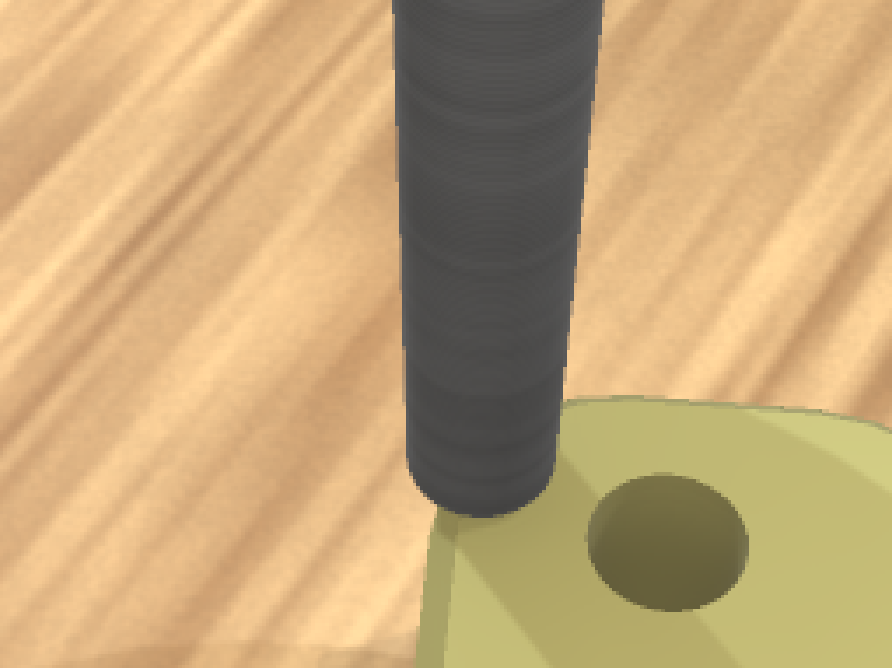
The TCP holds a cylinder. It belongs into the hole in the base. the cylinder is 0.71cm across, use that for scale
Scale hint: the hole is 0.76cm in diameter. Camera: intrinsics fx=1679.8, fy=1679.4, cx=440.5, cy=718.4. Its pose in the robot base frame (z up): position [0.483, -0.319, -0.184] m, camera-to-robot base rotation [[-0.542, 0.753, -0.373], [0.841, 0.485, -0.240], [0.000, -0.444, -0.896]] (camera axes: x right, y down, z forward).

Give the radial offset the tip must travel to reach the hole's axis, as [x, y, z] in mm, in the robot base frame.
[-1.0, 9.7, 0.0]
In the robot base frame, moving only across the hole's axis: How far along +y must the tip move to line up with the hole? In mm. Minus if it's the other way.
+9.7
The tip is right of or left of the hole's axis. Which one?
left
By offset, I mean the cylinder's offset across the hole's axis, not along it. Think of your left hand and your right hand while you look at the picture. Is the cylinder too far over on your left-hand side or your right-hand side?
It's too far over on the left-hand side.
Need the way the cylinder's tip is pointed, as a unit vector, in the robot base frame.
[0.00, 0.00, -1.00]
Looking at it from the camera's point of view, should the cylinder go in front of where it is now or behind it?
front
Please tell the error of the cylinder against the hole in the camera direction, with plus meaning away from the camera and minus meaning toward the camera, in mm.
+3.2 mm
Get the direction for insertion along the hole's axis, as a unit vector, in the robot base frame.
[0.00, 0.00, -1.00]
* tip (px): (481, 454)
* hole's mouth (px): (667, 541)
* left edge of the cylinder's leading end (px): (407, 446)
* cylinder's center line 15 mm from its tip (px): (489, 233)
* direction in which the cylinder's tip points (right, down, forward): [0.00, 0.44, 0.90]
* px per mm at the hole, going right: 21.5
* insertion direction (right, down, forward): [0.00, 0.44, 0.90]
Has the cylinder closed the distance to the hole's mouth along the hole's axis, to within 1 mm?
yes
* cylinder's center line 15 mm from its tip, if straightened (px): (489, 233)
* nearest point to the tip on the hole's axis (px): (669, 534)
